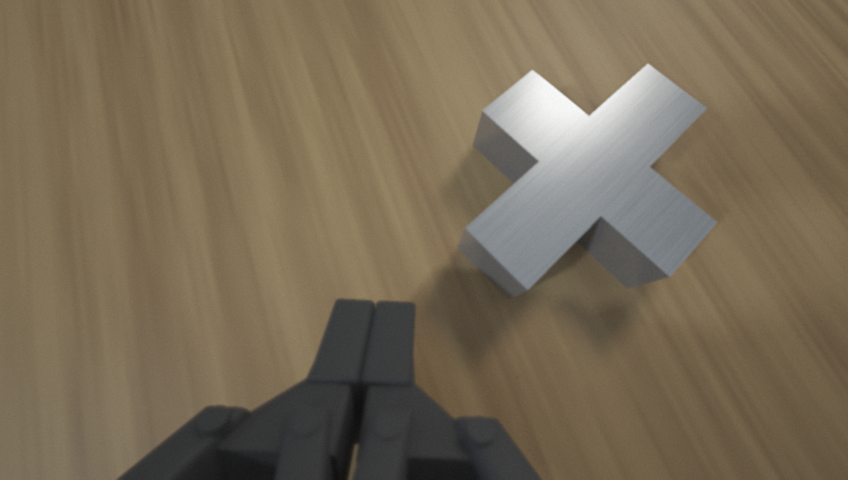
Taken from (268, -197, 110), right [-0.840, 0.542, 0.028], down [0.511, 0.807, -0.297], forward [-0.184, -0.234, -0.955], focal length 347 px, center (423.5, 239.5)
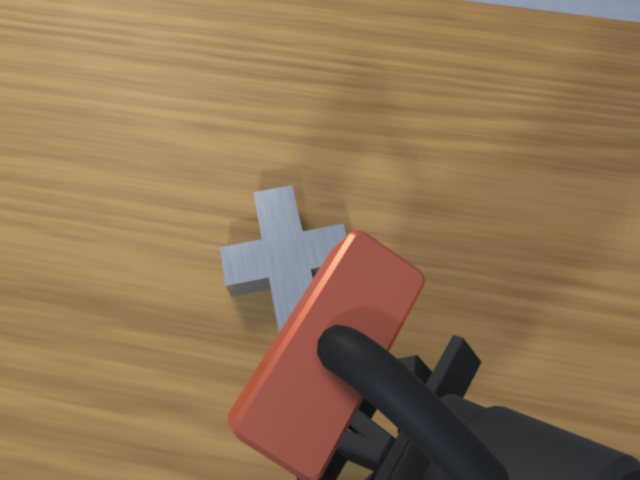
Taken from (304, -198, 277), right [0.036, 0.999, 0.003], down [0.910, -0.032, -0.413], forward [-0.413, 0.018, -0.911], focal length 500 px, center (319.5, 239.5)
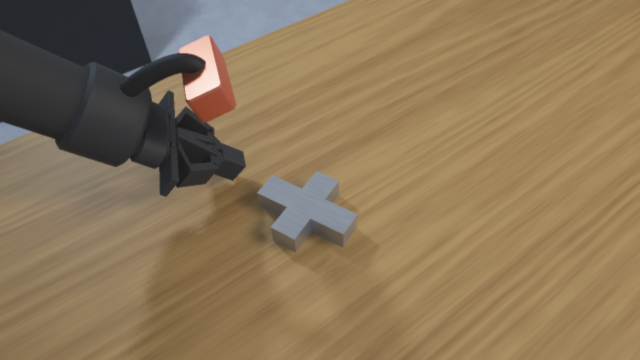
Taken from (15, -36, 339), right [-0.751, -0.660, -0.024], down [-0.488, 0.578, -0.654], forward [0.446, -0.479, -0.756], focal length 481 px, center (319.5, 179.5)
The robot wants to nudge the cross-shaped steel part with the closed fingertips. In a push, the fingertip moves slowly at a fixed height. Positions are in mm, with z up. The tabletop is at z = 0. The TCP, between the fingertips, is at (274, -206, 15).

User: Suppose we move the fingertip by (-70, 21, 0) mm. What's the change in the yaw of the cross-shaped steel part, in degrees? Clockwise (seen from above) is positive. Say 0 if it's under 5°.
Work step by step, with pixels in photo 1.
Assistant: The push goes from (376, 331) to (625, 256).
In photo 1, it goes mostly right.
The center of mass is at (579, 179). Projected to the push's height, it's at (587, 171).
The push's line passes below the center of mass.
Pushing right, below the center of mass, turns it counterclockwise.
Answer: -38
